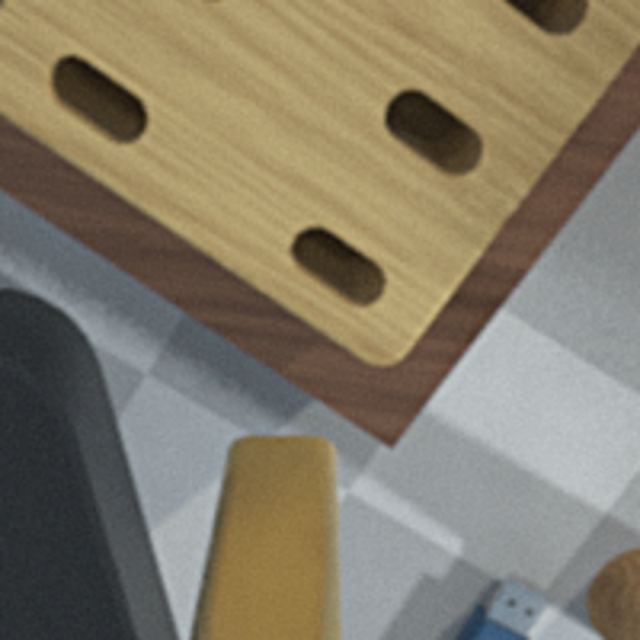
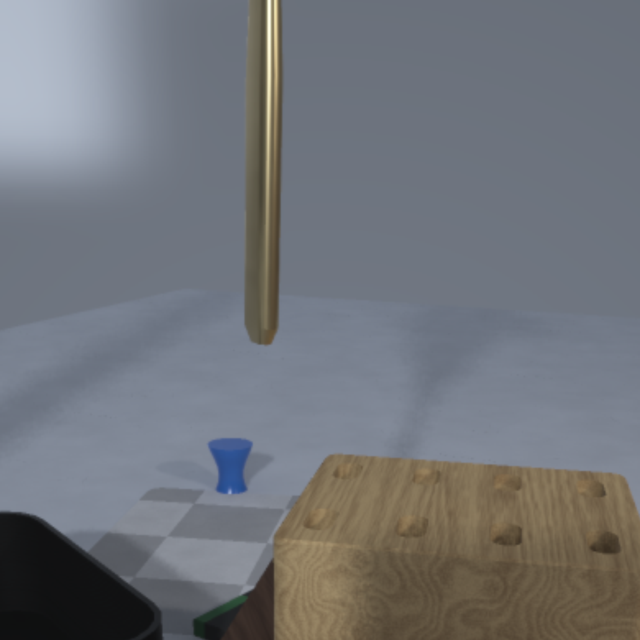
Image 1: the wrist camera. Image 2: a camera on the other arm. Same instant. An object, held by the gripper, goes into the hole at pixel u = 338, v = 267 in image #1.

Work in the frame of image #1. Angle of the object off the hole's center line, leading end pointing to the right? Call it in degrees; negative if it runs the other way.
2

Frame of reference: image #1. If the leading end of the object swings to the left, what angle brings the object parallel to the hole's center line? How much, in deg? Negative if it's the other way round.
2

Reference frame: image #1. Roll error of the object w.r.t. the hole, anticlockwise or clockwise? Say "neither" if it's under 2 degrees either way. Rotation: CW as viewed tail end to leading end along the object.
Anticlockwise

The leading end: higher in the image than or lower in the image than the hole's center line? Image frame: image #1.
Lower

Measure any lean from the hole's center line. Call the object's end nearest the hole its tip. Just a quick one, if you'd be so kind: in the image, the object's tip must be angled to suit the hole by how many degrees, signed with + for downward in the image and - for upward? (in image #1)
-2°

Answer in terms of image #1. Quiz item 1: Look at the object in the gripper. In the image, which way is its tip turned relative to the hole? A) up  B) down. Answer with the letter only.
B
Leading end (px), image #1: (282, 447)
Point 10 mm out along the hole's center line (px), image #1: (341, 282)
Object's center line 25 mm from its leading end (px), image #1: (276, 513)
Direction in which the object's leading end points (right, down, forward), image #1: [0.04, -0.37, 0.93]
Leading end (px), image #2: (261, 342)
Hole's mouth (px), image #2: (320, 518)
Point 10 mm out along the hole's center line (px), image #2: (321, 483)
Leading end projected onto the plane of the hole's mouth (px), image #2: (263, 513)
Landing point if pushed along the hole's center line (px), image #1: (278, 348)

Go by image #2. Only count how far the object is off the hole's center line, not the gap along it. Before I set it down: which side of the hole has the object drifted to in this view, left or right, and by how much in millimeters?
Left, 15.6 millimeters

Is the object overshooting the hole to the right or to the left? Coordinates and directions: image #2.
left

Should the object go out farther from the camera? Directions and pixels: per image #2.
No

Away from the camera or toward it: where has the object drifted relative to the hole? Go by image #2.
Away from it
